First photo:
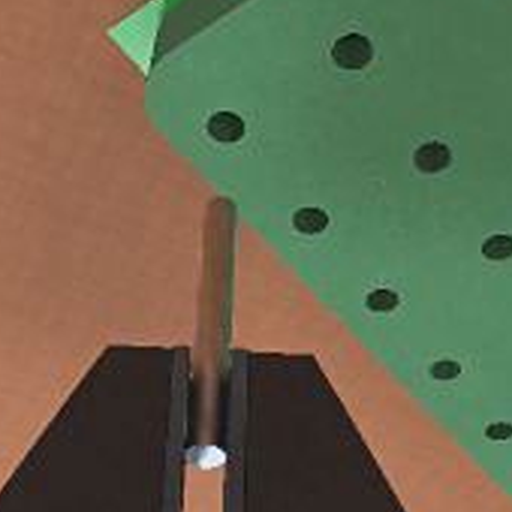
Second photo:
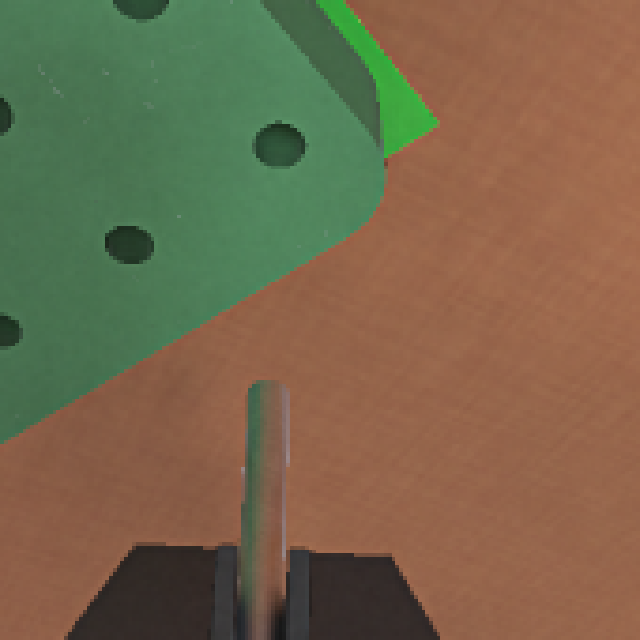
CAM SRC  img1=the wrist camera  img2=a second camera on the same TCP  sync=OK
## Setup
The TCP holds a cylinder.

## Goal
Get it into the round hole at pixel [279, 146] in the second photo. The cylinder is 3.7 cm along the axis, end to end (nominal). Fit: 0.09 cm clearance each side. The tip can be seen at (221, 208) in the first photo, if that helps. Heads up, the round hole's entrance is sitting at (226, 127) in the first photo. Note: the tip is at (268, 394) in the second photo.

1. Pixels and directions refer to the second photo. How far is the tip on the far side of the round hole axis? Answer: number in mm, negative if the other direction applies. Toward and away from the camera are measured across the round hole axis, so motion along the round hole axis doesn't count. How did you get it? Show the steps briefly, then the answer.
The second photo: tip at (268, 394), round hole at (279, 146)
The first photo: tip at (221, 208), round hole at (226, 127)
Let g be the gap along the axis, d the offset away from the second photo's camera, and s the offset to the right in the second photo
s ≈ -1.2 mm
In the second photo it looks 24.7 mm out along the axis: 0.57 g + 0.82 d + 0.01 s = 24.7
In the first photo it looks 10.2 mm out along the axis: 0.59 g - 0.81 d + 0.06 s = 10.2
Solving: g = 30.1 mm, d = 9.2 mm
Final answer: 9.2

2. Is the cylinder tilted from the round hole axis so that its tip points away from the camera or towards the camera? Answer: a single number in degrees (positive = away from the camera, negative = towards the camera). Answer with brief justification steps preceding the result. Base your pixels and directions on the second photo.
If it were straight, the cylinder would be seen about 46° from end-on
It's seen about 43° from end-on
Its rear end leans 46 - 43 = 3° towards the camera, so its tip points away from the camera
Final answer: 3

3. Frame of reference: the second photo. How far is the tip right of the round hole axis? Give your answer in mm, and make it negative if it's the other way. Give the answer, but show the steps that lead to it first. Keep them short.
Tip at (268, 394), round hole at (279, 146)
Gap along the axis ≈ 30.1 mm
Pushed straight in, it lands at (268, 212)
Its miss has a component of 10.5 px left
Scale that way ≈ 8.64 px/mm
Offset = 10.5 / 8.64 = 1.2 mm
Final answer: -1.2
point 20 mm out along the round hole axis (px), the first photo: (217, 211)
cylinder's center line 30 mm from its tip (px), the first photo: (208, 400)
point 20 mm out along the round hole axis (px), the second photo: (279, 261)
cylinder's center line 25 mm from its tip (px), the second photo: (261, 586)
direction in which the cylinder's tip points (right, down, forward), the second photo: [0.01, -0.74, 0.67]
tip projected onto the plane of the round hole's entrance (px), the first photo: (234, 76)
